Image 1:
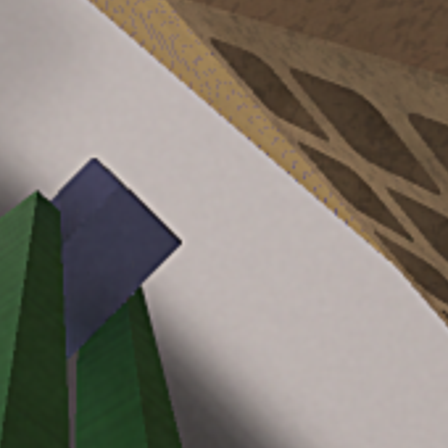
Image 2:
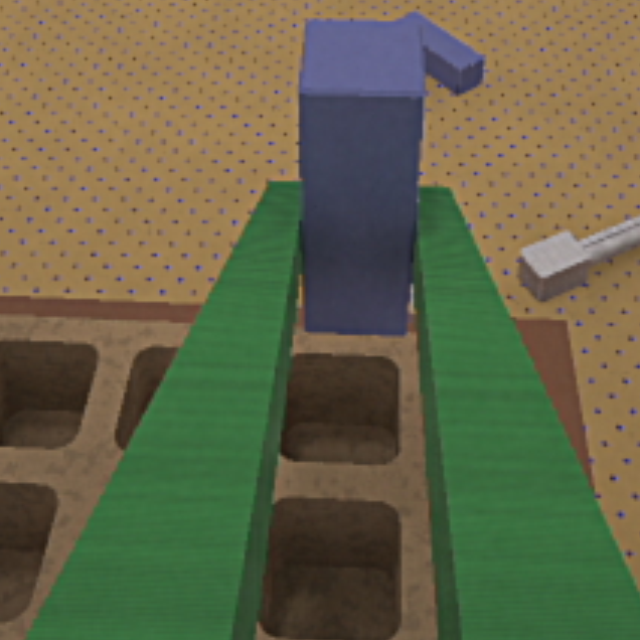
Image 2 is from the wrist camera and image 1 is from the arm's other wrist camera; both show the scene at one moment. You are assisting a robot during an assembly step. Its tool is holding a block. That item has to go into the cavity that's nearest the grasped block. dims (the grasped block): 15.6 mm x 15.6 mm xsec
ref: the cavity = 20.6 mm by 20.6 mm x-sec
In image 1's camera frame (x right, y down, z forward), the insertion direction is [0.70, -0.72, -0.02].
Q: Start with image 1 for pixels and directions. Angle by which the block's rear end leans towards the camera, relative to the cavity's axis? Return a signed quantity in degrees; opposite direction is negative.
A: 0
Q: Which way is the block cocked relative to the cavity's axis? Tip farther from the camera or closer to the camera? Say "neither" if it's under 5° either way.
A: neither
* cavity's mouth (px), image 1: [267, 88]
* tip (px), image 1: [137, 197]
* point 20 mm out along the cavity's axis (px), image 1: [180, 176]
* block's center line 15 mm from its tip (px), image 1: [73, 263]
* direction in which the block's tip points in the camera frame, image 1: [0.70, -0.72, -0.02]
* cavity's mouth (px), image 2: [339, 406]
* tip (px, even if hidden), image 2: [356, 294]
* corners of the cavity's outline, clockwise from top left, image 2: [284, 351], [400, 357], [400, 466], [272, 460]
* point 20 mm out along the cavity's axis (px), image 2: [340, 331]
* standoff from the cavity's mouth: 0.0274 m
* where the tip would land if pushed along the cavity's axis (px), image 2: [353, 400]
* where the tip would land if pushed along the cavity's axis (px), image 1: [255, 77]
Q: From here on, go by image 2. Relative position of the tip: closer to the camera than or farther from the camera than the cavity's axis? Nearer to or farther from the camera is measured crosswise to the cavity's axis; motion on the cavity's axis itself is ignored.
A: farther
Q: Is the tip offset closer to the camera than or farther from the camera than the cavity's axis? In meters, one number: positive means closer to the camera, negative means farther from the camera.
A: -0.0011
